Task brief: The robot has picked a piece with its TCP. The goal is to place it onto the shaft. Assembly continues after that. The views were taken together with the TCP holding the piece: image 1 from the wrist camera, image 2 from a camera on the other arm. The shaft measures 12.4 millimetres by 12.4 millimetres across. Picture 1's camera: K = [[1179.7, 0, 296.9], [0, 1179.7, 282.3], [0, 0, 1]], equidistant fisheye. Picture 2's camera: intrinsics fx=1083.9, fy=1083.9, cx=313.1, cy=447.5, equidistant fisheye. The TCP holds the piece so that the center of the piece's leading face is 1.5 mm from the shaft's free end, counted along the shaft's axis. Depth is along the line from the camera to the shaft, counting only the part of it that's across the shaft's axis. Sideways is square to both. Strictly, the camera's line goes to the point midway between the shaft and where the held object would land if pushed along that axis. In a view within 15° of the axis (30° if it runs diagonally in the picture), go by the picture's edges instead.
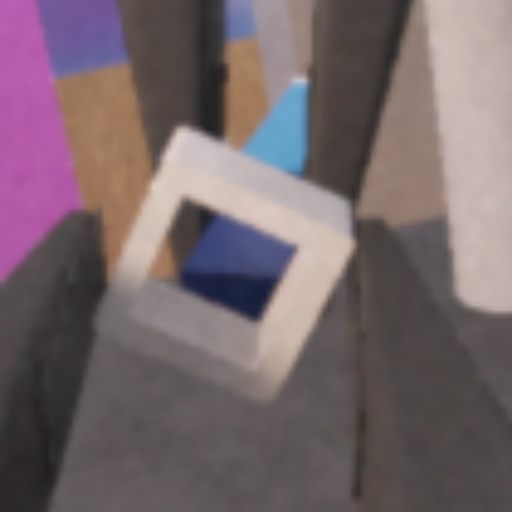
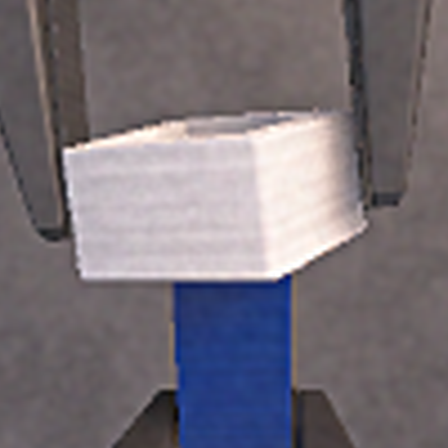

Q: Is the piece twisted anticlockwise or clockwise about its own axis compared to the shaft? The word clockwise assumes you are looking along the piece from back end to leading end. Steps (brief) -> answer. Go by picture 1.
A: Across its leading end, its midline runs from [143, 207] to [312, 282]
Matched to the shaft, that would run from [136, 243] to [321, 246]
So it's rolled about 24° clockwise
Answer: Clockwise
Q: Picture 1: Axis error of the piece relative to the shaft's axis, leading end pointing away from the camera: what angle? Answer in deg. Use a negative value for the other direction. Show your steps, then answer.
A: Leading end at [228, 244]
10 mm back along its center line: [222, 276]
If it were straight, that would be at [213, 270]
The difference has a component of 1.5 px further from the camera
At about 8.6 px/mm, that's 1.5 / 8.6 = 0.2 mm
Its back end leans asin(0.2 / 10) = 1° that way, so its leading end points nearer to the camera
Answer: -1
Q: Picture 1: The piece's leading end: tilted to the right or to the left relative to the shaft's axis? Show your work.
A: Leading end at [228, 244]
10 mm back along its center line: [222, 276]
If it were straight, that would be at [213, 270]
The difference has a component of 10.4 px to the right
At about 9.14 px/mm, that's 10.4 / 9.14 = 1.1 mm
Its back end leans asin(1.1 / 10) = 6° that way, so its leading end points to the left
Answer: Left
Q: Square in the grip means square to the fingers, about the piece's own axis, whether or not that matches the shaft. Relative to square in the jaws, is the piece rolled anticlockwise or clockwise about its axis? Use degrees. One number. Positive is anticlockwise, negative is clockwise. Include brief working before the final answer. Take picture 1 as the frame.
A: Across its leading end, its midline runs from [143, 207] to [312, 282]
Square in the fingers, that would run from [136, 243] to [321, 246]
So it's rolled about 24° clockwise
Answer: -24
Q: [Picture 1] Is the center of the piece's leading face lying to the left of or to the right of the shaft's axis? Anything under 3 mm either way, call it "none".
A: Left
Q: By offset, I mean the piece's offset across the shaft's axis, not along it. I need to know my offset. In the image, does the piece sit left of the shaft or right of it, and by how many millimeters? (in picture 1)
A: Left of it, 4.5 mm
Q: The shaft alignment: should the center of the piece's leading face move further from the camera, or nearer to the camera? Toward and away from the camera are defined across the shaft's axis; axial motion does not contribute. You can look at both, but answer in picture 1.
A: Further
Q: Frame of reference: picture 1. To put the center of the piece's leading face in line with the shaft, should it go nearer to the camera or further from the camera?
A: Further
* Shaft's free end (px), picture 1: [230, 322]
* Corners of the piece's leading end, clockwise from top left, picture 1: [180, 124], [352, 203], [273, 357], [108, 285]
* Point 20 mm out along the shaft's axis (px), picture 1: [200, 385]
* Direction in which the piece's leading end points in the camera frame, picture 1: [0.01, -0.37, 0.93]
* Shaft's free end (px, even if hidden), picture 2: [233, 241]
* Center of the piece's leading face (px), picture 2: [227, 253]
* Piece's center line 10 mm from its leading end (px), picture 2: [215, 155]
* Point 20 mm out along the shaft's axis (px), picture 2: [229, 60]
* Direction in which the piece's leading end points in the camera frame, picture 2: [0.09, 0.92, 0.38]
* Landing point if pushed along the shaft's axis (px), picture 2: [227, 267]
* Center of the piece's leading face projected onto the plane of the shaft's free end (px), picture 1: [230, 241]
